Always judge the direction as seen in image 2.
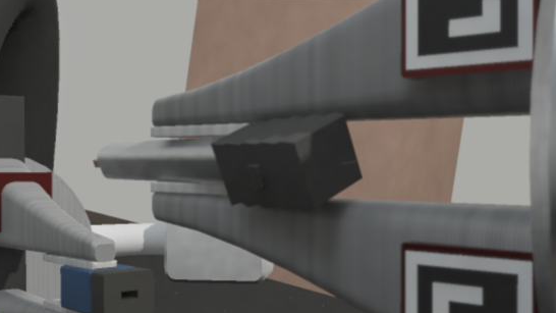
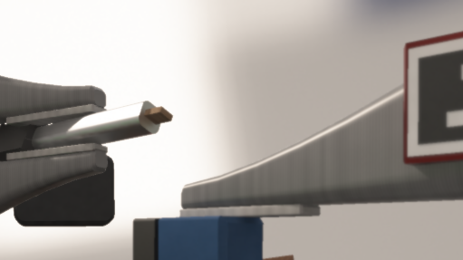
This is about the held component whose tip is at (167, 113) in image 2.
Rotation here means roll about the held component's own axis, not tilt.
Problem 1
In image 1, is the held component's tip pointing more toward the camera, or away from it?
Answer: Away

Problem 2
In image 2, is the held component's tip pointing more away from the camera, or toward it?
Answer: Toward

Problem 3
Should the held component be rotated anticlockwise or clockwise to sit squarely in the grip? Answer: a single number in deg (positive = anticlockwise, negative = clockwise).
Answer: 23
